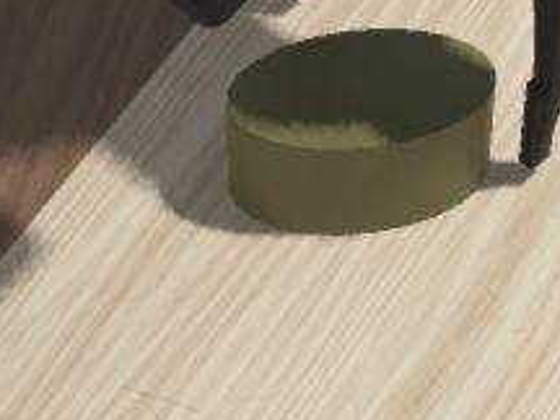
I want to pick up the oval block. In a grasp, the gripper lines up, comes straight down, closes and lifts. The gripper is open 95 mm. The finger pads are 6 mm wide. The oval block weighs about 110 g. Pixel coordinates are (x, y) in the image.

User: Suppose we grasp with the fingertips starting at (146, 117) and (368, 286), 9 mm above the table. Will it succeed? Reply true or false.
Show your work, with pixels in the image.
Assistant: Way in: clear.
The fingers overlap it by 32 mm from their tips.
They only catch its edge, so the first finger pushes it aside.
Answer: false
